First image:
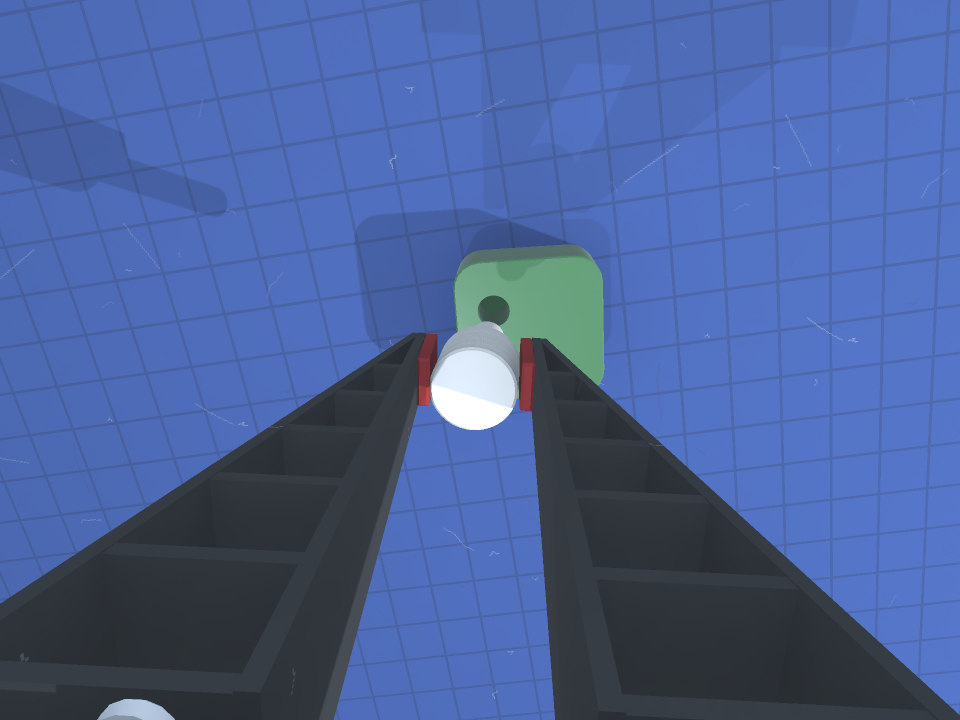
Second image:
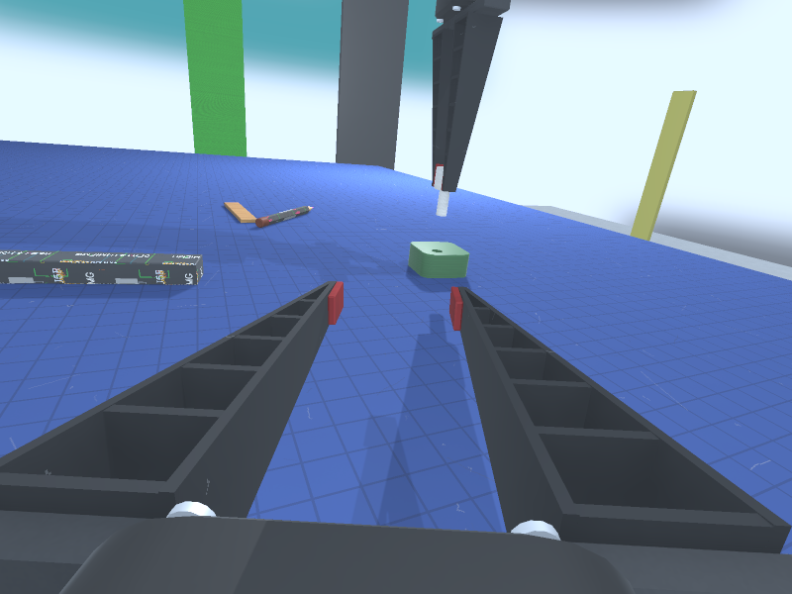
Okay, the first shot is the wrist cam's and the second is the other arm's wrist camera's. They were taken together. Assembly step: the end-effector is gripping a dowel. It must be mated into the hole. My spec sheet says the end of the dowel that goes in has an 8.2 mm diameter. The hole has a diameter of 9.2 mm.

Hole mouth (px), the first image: (493, 311)
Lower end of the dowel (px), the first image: (487, 337)
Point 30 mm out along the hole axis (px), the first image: (491, 342)
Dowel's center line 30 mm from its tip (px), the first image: (475, 379)
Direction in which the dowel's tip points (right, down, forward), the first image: [0.09, -0.32, 0.94]
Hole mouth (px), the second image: (437, 251)
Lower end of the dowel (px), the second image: (441, 215)
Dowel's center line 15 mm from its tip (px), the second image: (444, 195)
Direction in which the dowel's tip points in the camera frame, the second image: [-0.11, 0.91, 0.41]
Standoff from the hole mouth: 29.6 mm
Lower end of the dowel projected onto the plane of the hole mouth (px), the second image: (436, 251)
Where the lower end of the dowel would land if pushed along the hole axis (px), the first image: (489, 307)
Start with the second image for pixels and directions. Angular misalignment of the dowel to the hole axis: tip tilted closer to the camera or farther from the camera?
Farther
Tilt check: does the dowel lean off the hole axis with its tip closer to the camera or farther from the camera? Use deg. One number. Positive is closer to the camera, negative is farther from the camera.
-3
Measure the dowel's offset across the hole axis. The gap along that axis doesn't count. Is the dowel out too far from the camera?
No
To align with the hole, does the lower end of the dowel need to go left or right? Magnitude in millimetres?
Right, 0.5 mm
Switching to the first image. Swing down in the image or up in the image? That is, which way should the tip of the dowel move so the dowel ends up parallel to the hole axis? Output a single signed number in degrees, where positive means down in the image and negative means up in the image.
0
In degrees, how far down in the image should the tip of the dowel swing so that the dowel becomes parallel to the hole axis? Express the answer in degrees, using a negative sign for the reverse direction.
0
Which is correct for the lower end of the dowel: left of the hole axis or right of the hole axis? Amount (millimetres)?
Left, 1.1 mm
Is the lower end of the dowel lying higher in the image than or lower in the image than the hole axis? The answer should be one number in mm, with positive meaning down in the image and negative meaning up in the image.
-1.0
